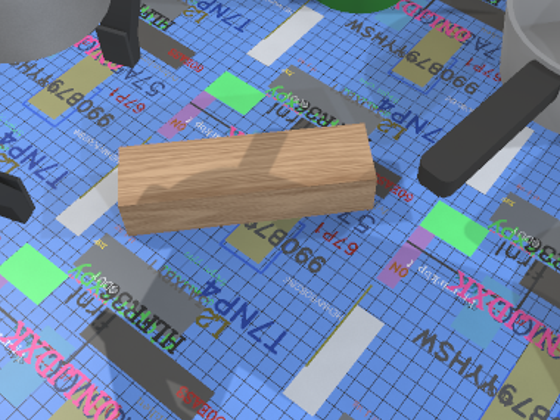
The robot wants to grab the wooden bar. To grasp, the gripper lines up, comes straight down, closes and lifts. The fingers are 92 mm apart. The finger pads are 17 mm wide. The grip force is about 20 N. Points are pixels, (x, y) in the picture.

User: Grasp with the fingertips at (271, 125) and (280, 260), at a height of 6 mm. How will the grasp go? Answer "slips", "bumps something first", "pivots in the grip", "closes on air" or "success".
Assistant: success
